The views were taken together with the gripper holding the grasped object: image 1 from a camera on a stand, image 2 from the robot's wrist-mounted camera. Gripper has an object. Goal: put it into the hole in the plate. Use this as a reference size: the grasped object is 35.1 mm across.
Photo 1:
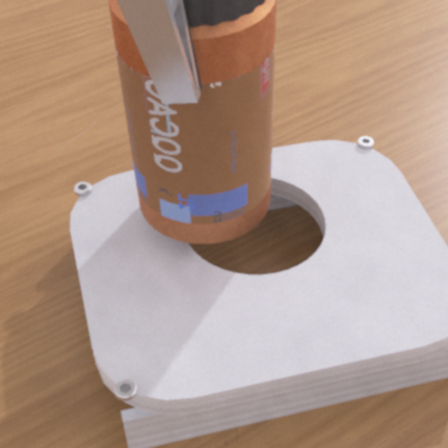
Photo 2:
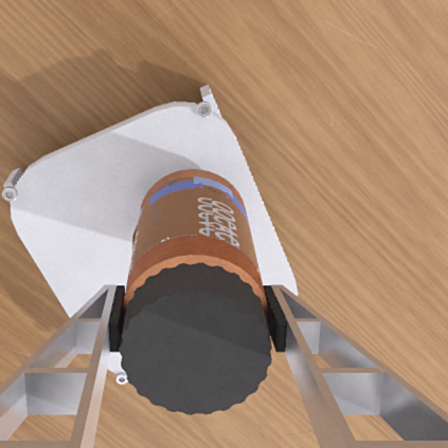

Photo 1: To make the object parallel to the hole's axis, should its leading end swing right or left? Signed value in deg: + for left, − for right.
1

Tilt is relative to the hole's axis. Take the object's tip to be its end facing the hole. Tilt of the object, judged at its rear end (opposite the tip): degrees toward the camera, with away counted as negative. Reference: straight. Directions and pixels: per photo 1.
2°

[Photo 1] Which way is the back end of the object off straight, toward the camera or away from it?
Toward the camera, by 2°.

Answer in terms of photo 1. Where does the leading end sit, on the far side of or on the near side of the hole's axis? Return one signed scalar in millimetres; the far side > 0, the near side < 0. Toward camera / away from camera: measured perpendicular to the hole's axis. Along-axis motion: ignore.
3.6

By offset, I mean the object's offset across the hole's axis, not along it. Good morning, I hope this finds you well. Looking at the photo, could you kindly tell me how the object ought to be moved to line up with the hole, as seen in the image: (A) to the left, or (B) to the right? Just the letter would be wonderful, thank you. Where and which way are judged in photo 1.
B
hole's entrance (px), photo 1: (254, 222)
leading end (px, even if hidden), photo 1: (205, 201)
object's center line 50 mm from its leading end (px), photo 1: (195, 33)
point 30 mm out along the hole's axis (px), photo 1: (257, 131)
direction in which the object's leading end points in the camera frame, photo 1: [-0.01, 0.62, 0.78]
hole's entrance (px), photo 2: (187, 247)
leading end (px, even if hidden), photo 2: (192, 216)
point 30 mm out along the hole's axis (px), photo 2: (190, 294)
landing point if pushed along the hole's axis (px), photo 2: (192, 211)
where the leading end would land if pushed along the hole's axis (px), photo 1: (205, 213)

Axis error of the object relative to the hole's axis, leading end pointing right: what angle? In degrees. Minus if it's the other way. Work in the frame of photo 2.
2
